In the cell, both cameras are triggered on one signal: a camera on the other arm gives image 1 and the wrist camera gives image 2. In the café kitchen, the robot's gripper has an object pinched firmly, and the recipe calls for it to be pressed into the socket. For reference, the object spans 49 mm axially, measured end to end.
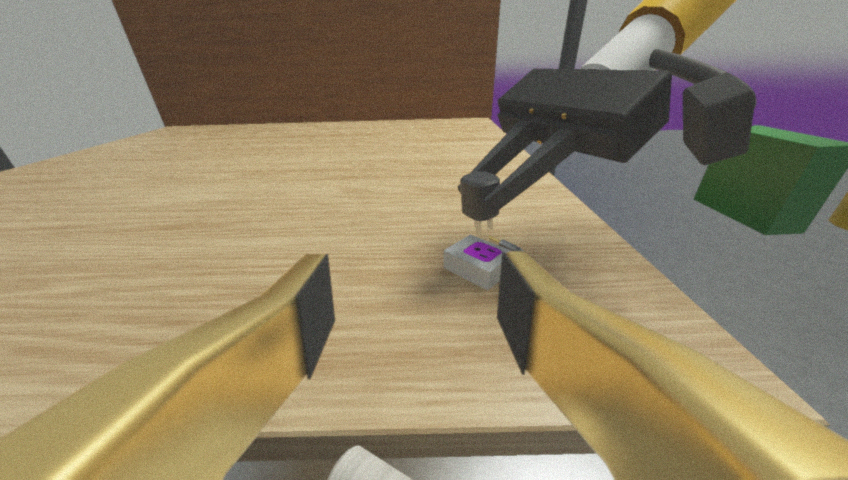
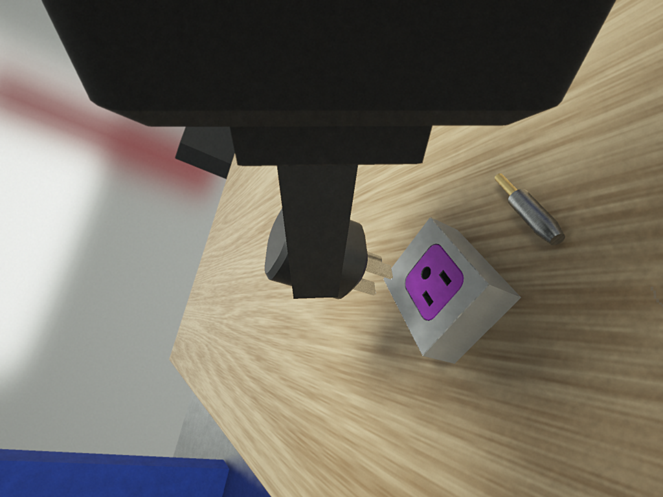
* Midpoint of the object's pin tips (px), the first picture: [480, 228]
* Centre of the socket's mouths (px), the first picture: [482, 251]
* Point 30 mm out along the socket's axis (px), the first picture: [484, 223]
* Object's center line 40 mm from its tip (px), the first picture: [479, 186]
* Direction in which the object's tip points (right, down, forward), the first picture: [0.11, 0.86, 0.50]
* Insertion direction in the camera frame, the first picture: [0.02, 0.86, 0.50]
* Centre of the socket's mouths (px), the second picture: [431, 280]
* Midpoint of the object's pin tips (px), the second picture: [381, 271]
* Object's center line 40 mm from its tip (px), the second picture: [297, 243]
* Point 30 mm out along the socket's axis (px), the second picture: [380, 261]
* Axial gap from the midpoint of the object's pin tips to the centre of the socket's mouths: 26 mm
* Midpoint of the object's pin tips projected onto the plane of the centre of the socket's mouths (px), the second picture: [424, 286]
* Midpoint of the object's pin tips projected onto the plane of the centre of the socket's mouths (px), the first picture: [478, 252]
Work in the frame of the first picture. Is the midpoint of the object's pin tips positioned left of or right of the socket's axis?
Left
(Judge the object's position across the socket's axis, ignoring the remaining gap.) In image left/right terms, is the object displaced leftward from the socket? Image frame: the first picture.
Yes
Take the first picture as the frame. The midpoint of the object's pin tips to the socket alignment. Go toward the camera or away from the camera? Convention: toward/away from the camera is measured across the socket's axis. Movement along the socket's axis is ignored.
Away
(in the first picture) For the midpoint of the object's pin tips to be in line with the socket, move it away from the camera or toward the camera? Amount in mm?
Away, 3 mm
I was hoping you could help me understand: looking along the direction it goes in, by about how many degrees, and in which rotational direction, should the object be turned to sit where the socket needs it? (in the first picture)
15.5° counterclockwise
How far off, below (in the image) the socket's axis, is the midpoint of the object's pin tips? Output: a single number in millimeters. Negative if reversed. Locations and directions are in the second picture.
4
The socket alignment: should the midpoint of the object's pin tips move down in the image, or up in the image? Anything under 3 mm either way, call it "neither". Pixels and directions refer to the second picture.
Up
